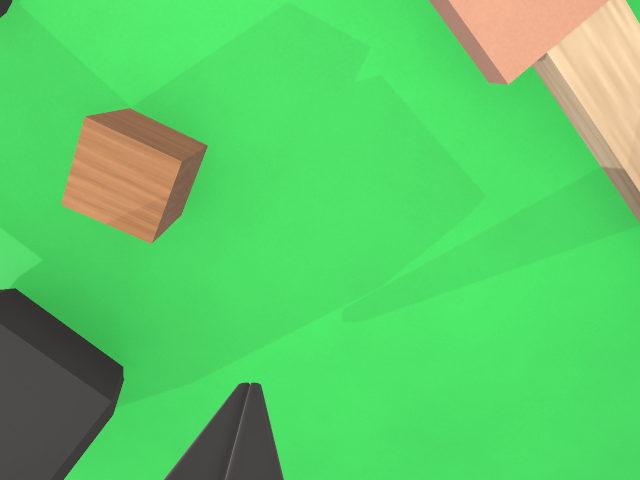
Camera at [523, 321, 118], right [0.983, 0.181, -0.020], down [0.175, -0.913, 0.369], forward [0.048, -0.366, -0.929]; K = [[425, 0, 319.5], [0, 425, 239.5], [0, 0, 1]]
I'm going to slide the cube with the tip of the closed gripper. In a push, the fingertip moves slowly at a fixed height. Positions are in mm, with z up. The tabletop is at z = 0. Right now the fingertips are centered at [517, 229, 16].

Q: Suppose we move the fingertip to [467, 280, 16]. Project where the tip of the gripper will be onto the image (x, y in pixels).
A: [82, 197]

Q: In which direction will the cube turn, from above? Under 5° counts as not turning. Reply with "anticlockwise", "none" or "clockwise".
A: clockwise

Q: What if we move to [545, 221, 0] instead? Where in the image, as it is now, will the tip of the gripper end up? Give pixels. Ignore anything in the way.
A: [335, 388]
